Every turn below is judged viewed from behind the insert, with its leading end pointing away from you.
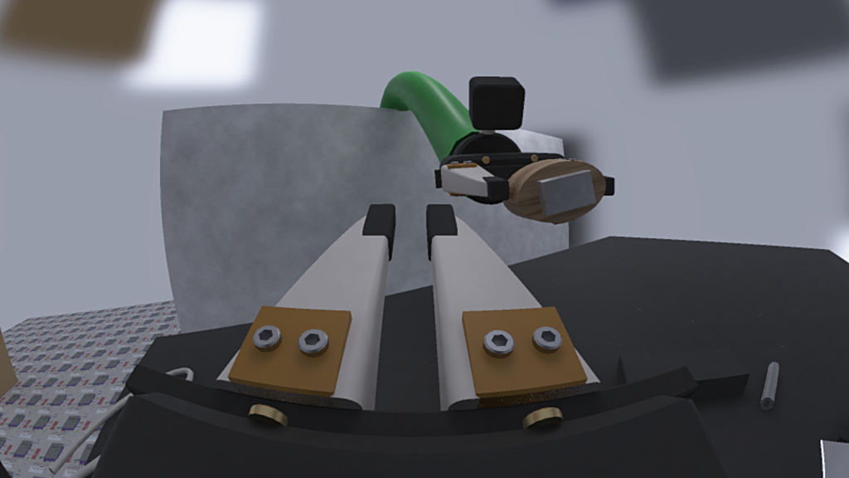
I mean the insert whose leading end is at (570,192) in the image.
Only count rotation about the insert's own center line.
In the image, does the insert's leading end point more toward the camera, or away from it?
toward
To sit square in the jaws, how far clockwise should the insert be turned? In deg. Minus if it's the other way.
-11
